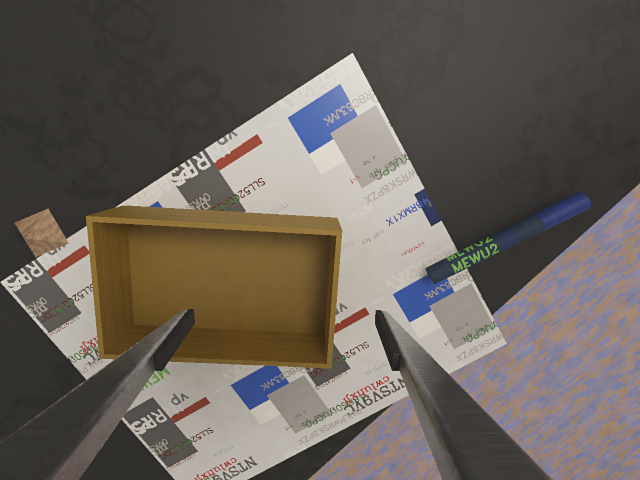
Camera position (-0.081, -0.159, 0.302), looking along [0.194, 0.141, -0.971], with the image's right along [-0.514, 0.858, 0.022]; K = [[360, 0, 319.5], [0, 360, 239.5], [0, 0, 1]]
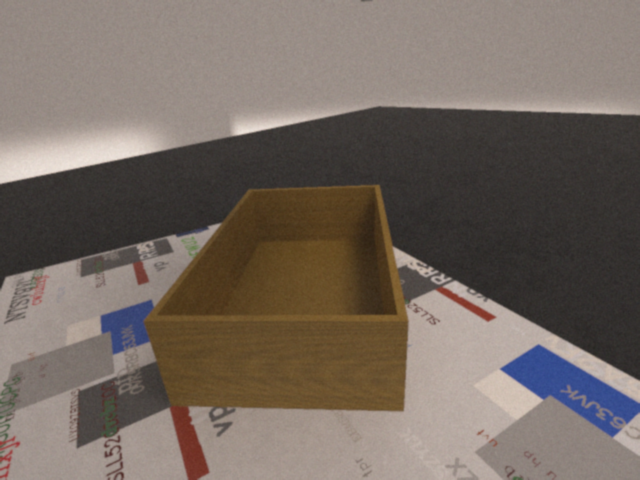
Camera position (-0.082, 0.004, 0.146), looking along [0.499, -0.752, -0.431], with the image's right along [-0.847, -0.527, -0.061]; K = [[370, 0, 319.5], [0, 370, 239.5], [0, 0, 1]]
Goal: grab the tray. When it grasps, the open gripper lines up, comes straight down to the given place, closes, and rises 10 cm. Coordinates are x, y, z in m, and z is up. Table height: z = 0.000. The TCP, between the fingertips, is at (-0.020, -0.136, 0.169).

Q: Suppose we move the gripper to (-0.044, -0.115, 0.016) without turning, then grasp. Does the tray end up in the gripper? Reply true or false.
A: false
